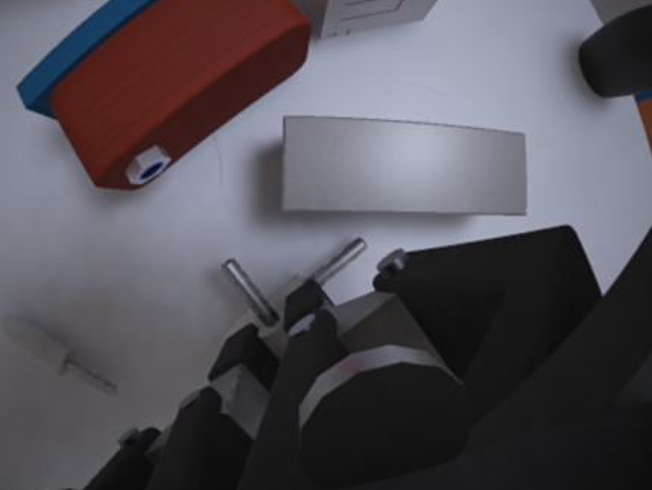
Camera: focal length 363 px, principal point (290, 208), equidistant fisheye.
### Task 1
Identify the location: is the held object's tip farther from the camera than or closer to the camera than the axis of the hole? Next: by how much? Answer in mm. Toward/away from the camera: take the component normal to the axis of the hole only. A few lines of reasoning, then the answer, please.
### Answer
Tip at (225, 261), hole at (151, 170)
Gap along the axis ≈ 25.3 mm
Pushed straight in, it lands at (159, 169)
Its miss has a component of 3.6 px farther from the camera
Scale that way ≈ 1.29 px/mm
Offset = 3.6 / 1.29 = 2.8 mm
=> 2.8 mm farther
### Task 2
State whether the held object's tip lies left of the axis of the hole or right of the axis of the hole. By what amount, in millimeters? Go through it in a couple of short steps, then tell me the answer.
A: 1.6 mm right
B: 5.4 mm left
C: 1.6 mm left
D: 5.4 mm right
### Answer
Tip at (225, 261), hole at (151, 170)
Gap along the axis ≈ 25.3 mm
Pushed straight in, it lands at (159, 169)
Its miss has a component of 7.1 px right
Scale that way ≈ 4.51 px/mm
Offset = 7.1 / 4.51 = 1.6 mm
=> A
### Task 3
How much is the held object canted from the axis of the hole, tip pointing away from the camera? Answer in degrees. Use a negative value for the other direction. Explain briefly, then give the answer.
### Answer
Tip at (225, 261)
20 mm back along its center line: (279, 329)
If it were straight, that would be at (280, 332)
The difference has a component of 2.3 px farther from the camera
At about 1.15 px/mm, that's 2.3 / 1.15 = 2.0 mm
Its back end leans asin(2.0 / 20) = 6° that way, so its tip points closer to the camera
=> -6
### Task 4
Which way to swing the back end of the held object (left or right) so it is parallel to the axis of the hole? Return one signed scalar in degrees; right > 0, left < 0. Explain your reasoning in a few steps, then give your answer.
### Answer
Tip at (225, 261)
20 mm back along its center line: (279, 329)
If it were straight, that would be at (280, 332)
The difference has a component of 0.6 px right
At about 4.38 px/mm, that's 0.6 / 4.38 = 0.1 mm
Its back end leans asin(0.1 / 20) = 0° that way
=> 0
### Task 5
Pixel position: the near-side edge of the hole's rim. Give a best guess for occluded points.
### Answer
(149, 168)
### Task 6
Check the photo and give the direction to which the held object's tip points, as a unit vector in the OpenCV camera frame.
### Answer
[-0.58, -0.81, -0.11]
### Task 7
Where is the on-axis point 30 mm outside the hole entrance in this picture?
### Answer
(233, 284)
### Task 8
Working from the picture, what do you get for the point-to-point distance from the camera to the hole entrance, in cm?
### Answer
8.0 cm
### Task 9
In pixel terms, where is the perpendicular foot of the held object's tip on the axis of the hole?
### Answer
(219, 266)
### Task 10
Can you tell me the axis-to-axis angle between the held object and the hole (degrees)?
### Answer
6
